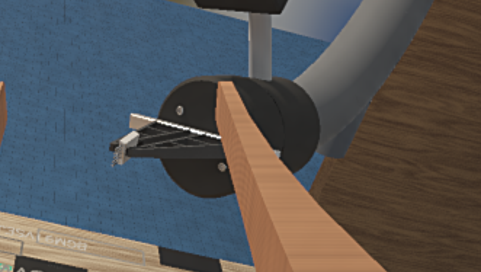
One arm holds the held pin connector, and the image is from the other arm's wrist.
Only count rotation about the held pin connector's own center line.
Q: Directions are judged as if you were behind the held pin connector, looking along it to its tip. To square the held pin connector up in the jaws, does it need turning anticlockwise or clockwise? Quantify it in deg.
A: 18° clockwise
